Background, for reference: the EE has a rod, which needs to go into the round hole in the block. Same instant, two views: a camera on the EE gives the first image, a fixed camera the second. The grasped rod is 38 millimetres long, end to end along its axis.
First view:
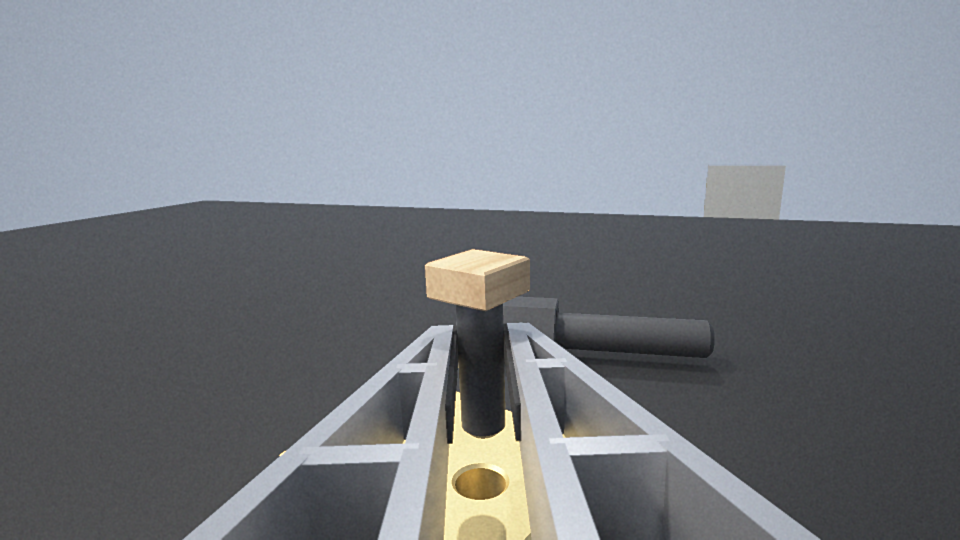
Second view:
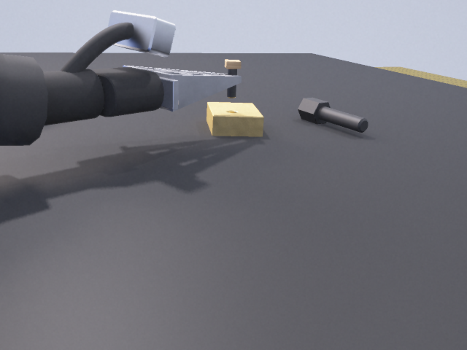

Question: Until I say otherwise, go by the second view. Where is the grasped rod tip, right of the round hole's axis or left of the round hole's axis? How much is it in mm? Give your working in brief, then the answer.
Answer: Leading end at [231, 97], round hole at [232, 111]
Gap along the axis ≈ 15.0 mm
Pushed straight in, it lands at [230, 112]
Its miss has a component of 1.5 px left
Scale that way ≈ 0.95 px/mm
Offset = 1.5 / 0.95 = 1.6 mm
So: left, 1.6 mm

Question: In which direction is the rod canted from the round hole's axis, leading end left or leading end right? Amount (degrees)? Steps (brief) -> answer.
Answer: Leading end at [231, 97]
30 mm back along its center line: [232, 68]
If it were straight, that would be at [232, 68]
The difference has a component of 0.4 px left
At about 0.98 px/mm, that's 0.4 / 0.98 = 0.4 mm
Its upper end leans asin(0.4 / 30) = 1° that way, so its leading end points right
So: right, 1°

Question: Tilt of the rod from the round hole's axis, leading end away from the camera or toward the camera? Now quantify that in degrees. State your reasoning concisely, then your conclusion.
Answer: If it were straight, the rod would be seen about 79° from end-on
It's seen about 80° from end-on
Its upper end leans 80 - 79 = 1° away from the camera, so its leading end points toward the camera
So: toward, 1°

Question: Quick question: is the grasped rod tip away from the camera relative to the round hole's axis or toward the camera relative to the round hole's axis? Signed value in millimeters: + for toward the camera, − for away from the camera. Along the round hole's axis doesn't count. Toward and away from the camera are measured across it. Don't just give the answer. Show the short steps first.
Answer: The second view: leading end at [231, 97], round hole at [232, 111]
The first view: leading end at [483, 430], round hole at [480, 480]
Let g be the gap along the axis, d the offset away from the second view's camera, and s the offset to the right in the second view
s ≈ -1.6 mm
In the second view it looks 14.0 mm out along the axis: 0.98 g + 0.21 d = 14.0
In the first view it looks 0.9 mm across the axis (right is positive): -0.68 d + 0.73 s = 0.9
Solving: g = 14.9 mm, d = -3.0 mm
So: 3.0
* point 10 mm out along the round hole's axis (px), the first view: [479, 442]
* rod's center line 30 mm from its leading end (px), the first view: [479, 299]
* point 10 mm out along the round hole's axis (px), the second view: [232, 102]
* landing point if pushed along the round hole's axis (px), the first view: [484, 489]
